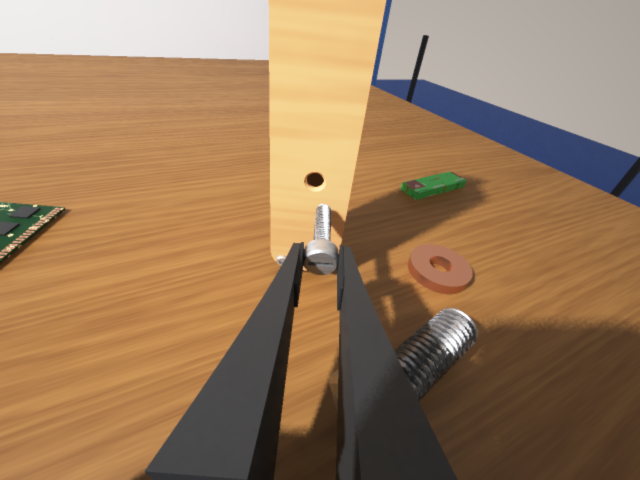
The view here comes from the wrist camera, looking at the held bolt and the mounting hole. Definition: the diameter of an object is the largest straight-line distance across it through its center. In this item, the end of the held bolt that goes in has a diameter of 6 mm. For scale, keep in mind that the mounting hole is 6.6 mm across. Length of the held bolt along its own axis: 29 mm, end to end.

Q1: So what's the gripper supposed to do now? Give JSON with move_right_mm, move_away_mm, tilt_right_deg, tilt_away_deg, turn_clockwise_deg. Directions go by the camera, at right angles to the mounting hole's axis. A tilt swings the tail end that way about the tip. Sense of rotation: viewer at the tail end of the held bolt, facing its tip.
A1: {"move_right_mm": -4.3, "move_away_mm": -10.0, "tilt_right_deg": -1, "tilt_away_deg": -3, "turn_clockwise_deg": 0}
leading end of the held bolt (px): [323, 209]
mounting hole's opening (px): [315, 181]
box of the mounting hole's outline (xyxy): [306, 173, 323, 189]
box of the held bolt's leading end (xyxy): [316, 203, 331, 215]
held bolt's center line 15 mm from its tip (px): [322, 235]
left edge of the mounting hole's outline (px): [306, 181]
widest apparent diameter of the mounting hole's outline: 18 px
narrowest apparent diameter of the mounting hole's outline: 16 px
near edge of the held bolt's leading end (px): [324, 203]
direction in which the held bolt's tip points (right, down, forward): [0.04, -0.66, 0.75]
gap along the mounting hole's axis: 3.1 mm
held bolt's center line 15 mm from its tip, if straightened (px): [321, 233]
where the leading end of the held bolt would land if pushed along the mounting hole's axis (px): [323, 205]
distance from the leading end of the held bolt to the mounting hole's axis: 10.9 mm
